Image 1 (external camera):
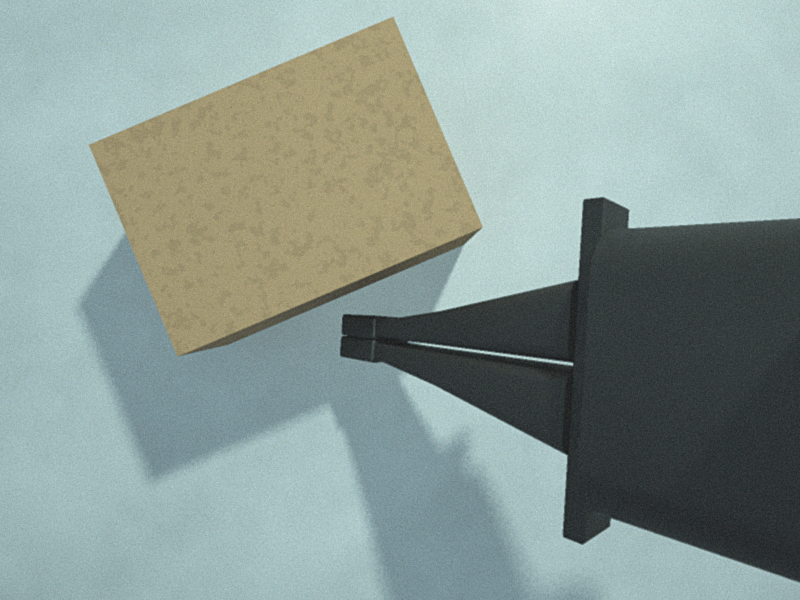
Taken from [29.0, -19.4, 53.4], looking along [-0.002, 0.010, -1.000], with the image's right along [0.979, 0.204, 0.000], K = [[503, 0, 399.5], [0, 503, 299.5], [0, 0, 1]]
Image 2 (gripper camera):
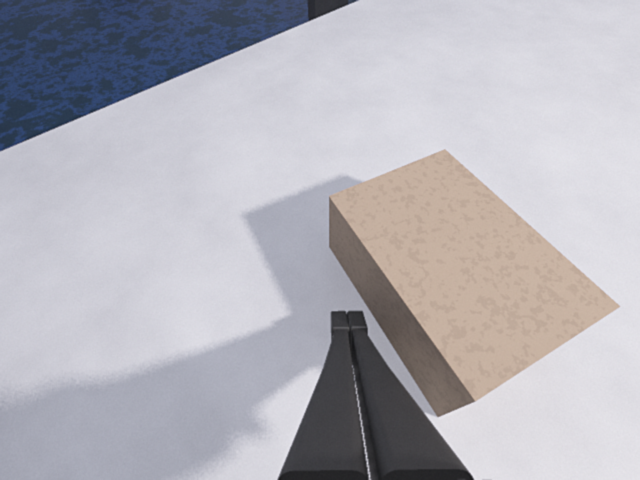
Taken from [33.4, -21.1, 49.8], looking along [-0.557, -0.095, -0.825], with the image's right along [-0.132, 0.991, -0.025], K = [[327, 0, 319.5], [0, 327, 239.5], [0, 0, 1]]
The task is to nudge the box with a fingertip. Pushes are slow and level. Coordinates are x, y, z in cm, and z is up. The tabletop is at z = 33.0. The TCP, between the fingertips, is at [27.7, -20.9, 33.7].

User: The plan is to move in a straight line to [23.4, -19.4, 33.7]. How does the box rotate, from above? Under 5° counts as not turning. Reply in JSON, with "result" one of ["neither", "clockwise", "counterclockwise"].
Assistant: {"result": "clockwise"}
